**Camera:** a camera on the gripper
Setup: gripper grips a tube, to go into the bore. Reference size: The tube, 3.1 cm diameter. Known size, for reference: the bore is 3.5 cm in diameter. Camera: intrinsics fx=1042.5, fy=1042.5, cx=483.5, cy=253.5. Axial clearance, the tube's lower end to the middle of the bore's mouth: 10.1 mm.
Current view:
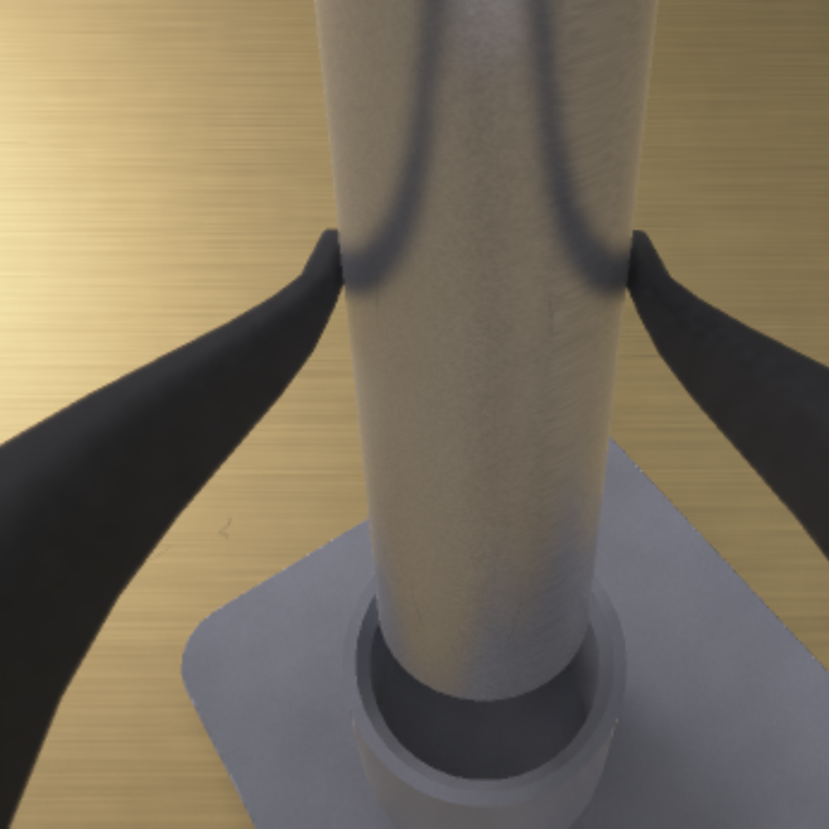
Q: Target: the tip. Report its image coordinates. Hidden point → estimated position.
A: (484, 599)

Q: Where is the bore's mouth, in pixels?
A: (484, 652)

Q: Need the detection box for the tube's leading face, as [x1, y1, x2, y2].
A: [378, 514, 589, 700]

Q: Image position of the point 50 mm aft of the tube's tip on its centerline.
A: (484, 350)

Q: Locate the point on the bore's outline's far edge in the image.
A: (487, 545)

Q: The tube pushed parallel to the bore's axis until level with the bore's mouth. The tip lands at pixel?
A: (483, 628)

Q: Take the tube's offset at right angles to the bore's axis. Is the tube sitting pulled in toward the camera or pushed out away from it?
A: Pushed out away from the camera, 4 mm.

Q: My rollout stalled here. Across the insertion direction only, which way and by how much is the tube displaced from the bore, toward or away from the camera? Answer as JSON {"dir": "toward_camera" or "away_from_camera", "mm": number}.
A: {"dir": "away_from_camera", "mm": 4}

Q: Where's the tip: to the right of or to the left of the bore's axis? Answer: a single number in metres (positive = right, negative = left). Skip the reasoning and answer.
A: 0.000

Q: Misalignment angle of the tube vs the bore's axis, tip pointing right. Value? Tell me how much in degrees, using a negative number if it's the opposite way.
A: 1

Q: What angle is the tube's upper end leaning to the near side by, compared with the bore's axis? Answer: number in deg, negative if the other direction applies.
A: -9
